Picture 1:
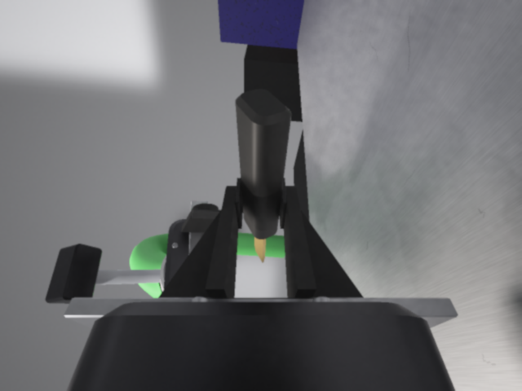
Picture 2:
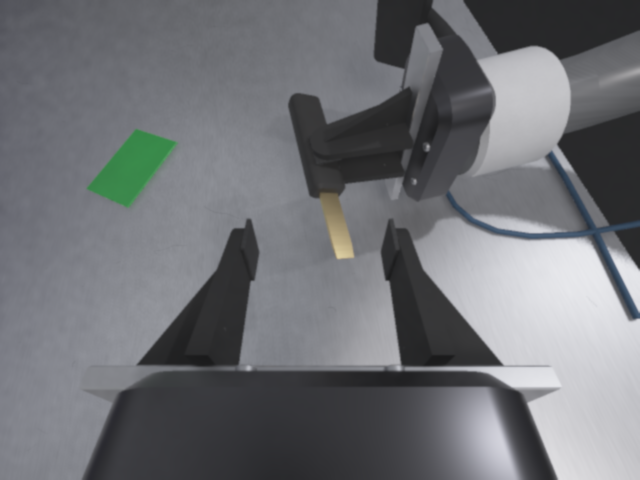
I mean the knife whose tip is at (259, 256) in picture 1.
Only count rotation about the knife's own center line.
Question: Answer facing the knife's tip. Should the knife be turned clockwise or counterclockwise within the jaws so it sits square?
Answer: counterclockwise

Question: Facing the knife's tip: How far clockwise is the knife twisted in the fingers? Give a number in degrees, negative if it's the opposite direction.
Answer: 28.1

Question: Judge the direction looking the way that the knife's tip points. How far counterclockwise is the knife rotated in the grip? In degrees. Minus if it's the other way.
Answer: 28.1
